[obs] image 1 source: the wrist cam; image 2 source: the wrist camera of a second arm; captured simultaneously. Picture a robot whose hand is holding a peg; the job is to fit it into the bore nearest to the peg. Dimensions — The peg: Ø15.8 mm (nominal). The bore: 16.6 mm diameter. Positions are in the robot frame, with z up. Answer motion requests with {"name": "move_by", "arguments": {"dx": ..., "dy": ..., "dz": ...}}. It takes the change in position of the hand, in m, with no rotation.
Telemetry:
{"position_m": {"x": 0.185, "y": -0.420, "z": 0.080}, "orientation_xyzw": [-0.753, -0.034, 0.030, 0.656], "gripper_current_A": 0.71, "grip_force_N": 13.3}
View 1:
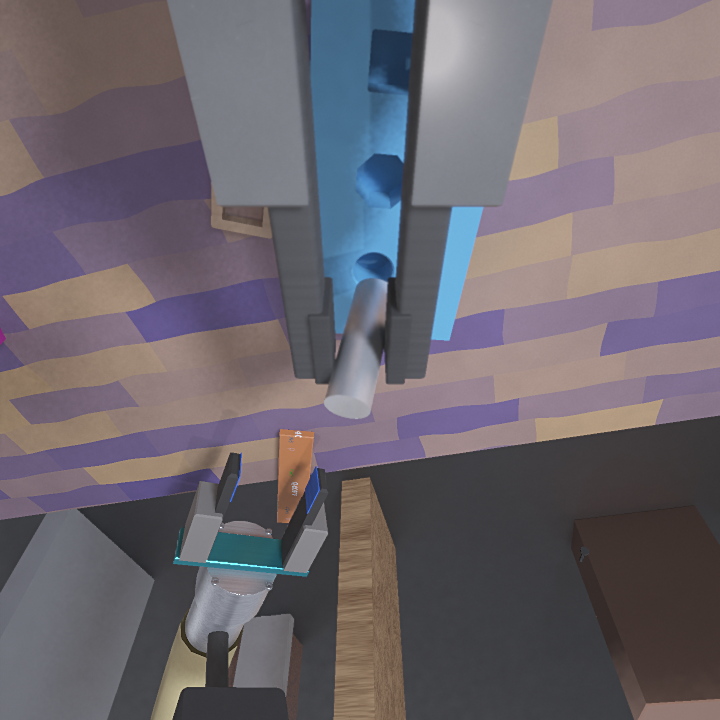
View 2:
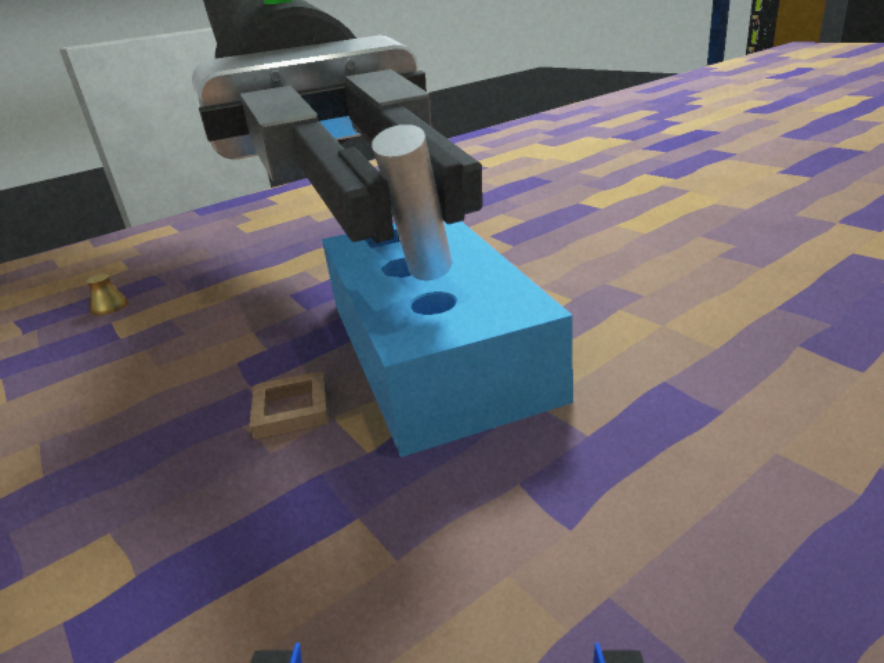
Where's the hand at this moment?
{"x": 0.185, "y": -0.420, "z": 0.080}

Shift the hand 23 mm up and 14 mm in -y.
{"name": "move_by", "arguments": {"dx": 0.000, "dy": -0.014, "dz": 0.023}}

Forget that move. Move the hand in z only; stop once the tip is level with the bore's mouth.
{"name": "move_by", "arguments": {"dx": 0.000, "dy": 0.000, "dz": -0.016}}
